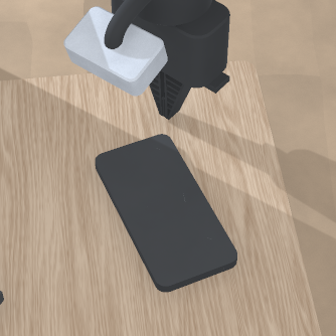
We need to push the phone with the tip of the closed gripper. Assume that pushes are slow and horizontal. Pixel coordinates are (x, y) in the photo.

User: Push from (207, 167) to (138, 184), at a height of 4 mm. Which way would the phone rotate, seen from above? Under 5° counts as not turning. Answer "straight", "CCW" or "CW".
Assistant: CCW
